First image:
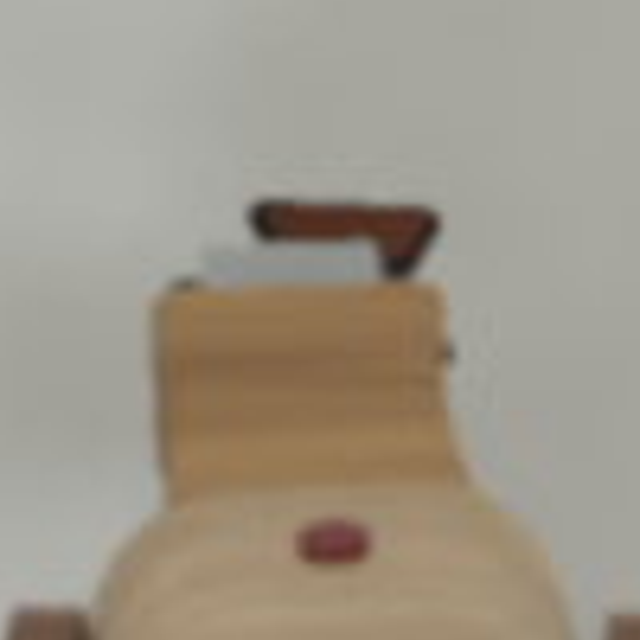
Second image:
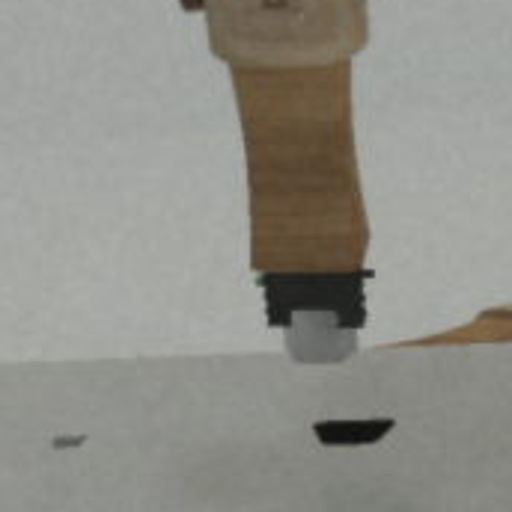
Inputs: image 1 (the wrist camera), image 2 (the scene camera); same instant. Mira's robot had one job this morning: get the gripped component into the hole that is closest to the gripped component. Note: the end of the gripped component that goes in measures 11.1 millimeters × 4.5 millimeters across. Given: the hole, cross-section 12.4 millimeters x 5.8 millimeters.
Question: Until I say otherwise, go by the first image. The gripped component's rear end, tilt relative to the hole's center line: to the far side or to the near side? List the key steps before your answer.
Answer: If it were straight, the gripped component would be seen about 22° from end-on
It's seen about 19° from end-on
Its rear end leans 22 - 19 = 3° to the near side, so its tip points to the far side
So: Near side
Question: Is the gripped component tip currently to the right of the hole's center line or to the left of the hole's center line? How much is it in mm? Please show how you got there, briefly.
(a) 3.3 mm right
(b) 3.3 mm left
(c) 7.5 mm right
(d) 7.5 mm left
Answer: Tip at [287, 276], hole at [343, 246]
Gap along the axis ≈ 12.4 mm
Pushed straight in, it lands at [297, 206]
Its miss has a component of 50.4 px left
Scale that way ≈ 15.29 px/mm
Offset = 50.4 / 15.29 = 3.3 mm
So: b
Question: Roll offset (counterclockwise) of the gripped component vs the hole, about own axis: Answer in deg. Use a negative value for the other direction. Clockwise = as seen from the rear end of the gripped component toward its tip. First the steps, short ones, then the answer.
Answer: Across its tip, its midline runs from [203, 279] to [371, 273]
Matched to the hole, that would run from [203, 275] to [371, 278]
So it's rolled about 3° counterclockwise
So: 3
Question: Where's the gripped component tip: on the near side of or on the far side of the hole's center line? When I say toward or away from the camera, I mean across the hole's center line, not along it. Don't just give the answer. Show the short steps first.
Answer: The first image: tip at [287, 276], hole at [343, 246]
The second image: tip at [320, 356], hole at [351, 432]
Let g be the gap along the axis, d the offset away from the first image's camera, and s the offset to the right in the first image
s ≈ -3.3 mm
In the first image it looks 2.2 mm out along the axis: 0.36 g + 0.93 d + 0.02 s = 2.2
In the second image it looks 12.1 mm out along the axis: 0.81 g - 0.54 d - 0.22 s = 12.1
Solving: g = 12.5 mm, d = -2.4 mm
So: Near side
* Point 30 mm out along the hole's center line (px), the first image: [324, 433]
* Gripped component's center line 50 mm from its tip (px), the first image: [326, 613]
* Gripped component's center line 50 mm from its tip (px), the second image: [291, 59]
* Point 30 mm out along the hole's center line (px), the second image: [316, 268]
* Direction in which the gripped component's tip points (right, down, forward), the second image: [0.09, 0.84, 0.54]
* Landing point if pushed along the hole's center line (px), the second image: [335, 422]
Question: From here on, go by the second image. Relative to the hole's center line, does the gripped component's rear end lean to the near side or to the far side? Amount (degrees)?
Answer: Far side, 1 degree
